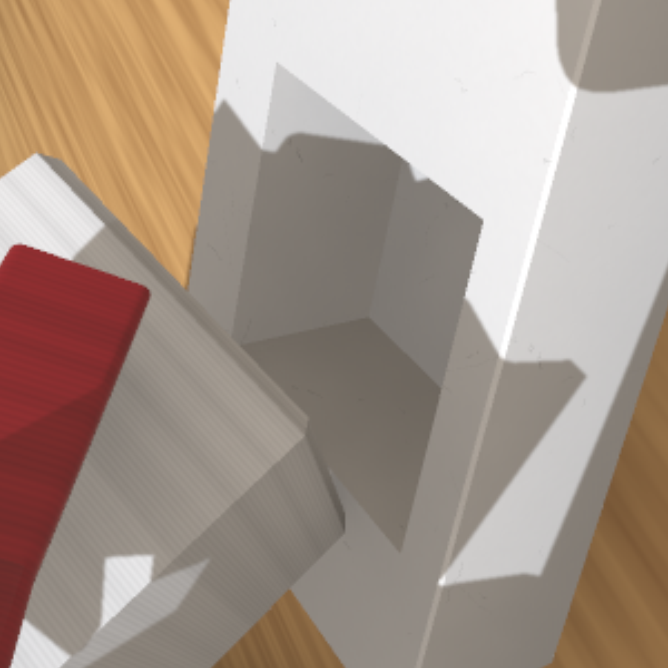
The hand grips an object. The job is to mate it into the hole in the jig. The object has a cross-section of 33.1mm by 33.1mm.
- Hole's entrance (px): [335, 294]
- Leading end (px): [214, 350]
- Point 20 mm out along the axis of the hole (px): [132, 334]
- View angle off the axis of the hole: 59 degrees
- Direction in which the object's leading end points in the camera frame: [0.69, -0.60, 0.40]
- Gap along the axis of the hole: 1.21 cm
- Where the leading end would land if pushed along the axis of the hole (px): [329, 325]
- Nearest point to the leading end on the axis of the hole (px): [218, 317]

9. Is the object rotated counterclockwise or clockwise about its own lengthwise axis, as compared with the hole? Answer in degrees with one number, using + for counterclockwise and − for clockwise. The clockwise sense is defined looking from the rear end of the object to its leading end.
-21

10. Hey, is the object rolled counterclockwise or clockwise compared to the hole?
Clockwise

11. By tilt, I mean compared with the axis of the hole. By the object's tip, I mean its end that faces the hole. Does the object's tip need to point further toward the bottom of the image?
Yes

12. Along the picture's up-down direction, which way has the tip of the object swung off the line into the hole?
Upward

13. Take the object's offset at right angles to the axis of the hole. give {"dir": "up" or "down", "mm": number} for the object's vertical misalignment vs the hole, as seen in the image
{"dir": "down", "mm": 2.8}

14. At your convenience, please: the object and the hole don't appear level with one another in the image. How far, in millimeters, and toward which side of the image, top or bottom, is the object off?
Toward the bottom, 2.8 mm

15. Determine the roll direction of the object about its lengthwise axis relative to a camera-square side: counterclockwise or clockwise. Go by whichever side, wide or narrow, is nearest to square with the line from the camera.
Counterclockwise

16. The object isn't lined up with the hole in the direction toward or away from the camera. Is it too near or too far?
Too far

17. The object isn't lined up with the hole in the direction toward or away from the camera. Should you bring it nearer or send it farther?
Nearer

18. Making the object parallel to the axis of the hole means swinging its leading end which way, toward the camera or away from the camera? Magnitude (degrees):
Away, 18 degrees

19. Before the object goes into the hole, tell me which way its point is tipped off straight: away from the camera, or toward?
Toward
